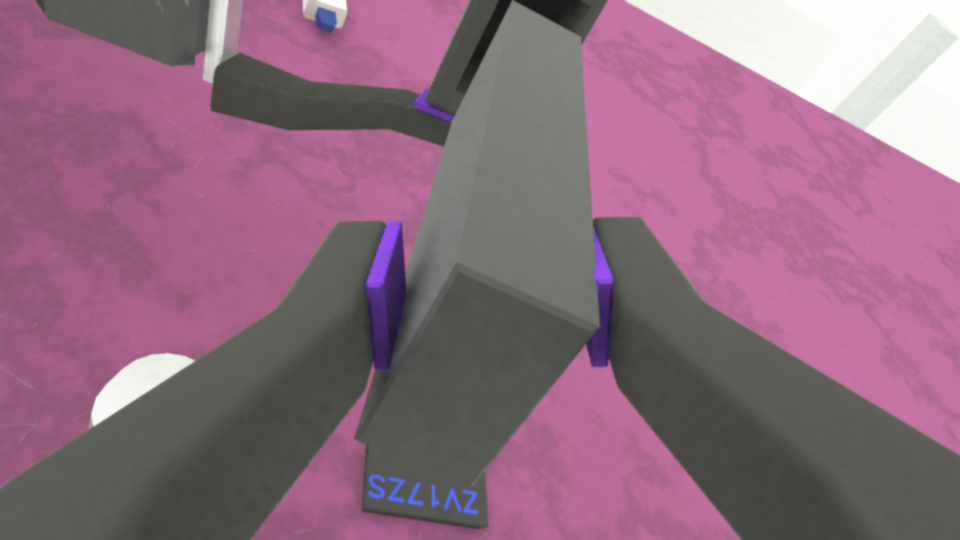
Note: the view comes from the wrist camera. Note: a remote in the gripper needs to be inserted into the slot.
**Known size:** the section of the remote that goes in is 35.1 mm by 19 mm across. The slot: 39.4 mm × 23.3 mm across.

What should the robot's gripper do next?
It's lined up and straight, so slide it straight in.

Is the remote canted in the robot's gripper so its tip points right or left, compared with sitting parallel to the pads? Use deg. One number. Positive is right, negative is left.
5

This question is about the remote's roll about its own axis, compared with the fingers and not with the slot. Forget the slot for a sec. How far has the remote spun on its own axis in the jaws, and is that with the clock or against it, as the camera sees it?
27 degrees with the clock

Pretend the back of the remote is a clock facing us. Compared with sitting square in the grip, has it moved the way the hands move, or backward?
It has moved the way the hands move, 27°.

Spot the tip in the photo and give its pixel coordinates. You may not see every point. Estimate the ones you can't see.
(514, 79)

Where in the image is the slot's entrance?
(520, 50)

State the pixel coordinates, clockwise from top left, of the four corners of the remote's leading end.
(513, 3), (576, 37), (514, 146), (456, 118)

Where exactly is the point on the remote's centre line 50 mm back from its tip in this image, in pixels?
(500, 168)

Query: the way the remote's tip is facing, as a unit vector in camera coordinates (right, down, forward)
[0.09, -0.58, 0.81]

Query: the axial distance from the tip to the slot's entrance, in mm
24.6 mm

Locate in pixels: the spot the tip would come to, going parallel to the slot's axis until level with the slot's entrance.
(518, 49)
